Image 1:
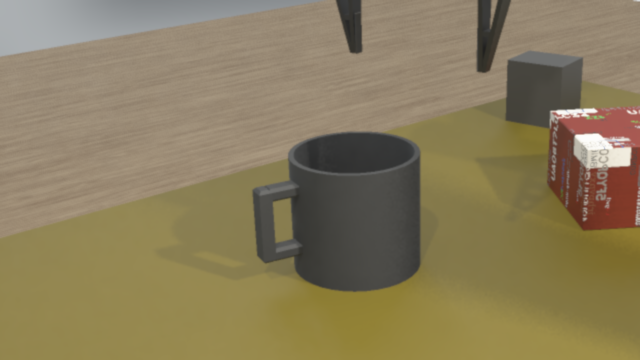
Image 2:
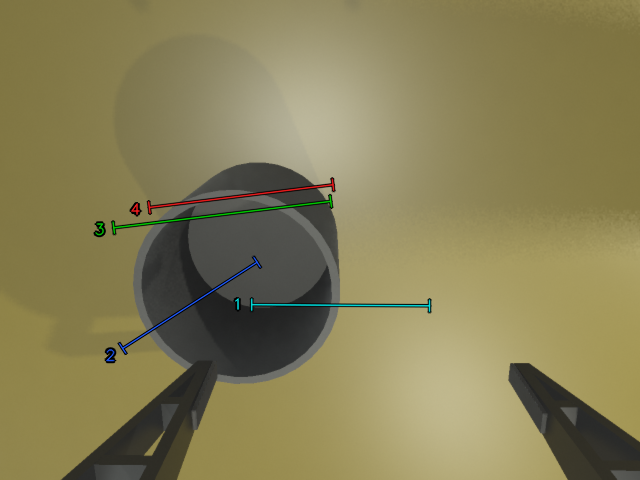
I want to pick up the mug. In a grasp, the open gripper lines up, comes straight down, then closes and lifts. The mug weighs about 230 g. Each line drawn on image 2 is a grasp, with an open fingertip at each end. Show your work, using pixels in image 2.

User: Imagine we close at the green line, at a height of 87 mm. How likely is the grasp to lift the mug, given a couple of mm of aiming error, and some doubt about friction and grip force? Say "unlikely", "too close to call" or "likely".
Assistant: Open fingertips: [113, 227] and [330, 201]
Way in: clear.
Between the pads: nothing. They close 6 mm short of it.
Answer: unlikely
